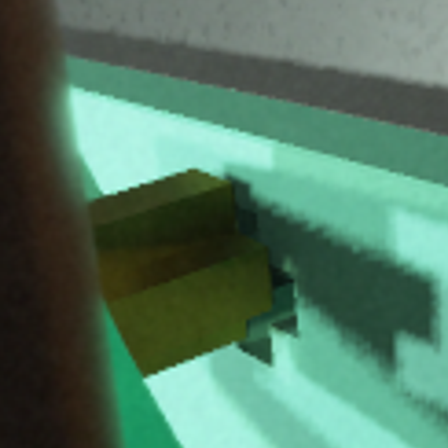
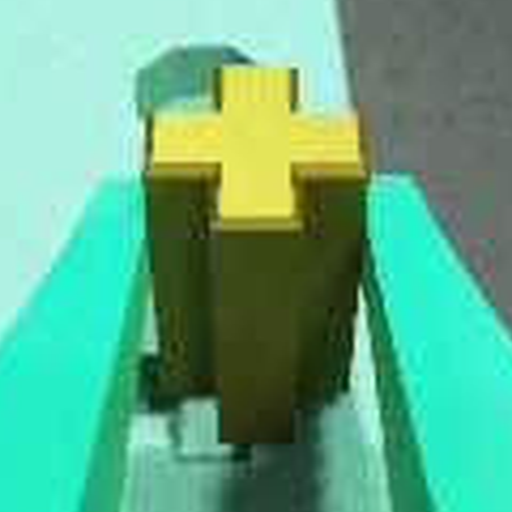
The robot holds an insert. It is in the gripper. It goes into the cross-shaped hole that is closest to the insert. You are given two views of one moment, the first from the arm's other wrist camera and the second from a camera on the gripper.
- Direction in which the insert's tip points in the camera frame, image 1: [0.90, -0.25, 0.37]
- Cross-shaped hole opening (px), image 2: (210,382)
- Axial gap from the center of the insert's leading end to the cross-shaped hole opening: 0.0017 m
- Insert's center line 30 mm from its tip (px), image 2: (256,163)
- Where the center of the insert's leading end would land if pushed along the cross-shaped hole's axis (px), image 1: (241,246)

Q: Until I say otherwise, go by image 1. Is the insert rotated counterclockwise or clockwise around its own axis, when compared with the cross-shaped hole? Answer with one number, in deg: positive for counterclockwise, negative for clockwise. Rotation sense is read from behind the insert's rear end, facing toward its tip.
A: -3

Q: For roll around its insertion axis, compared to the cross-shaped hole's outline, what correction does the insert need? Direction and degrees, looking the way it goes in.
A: Counterclockwise 3°
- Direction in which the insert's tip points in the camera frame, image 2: [0.00, 0.76, 0.65]
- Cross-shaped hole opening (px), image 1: (246,284)

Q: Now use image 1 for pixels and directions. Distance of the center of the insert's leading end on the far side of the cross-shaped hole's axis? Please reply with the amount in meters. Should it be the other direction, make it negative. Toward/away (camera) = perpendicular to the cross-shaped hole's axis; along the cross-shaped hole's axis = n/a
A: -0.0018
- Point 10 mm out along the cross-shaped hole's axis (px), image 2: (207,324)
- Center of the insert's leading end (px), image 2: (256,370)
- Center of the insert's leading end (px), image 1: (227,250)
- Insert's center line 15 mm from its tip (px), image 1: (103,294)
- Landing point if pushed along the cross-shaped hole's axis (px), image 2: (256,380)
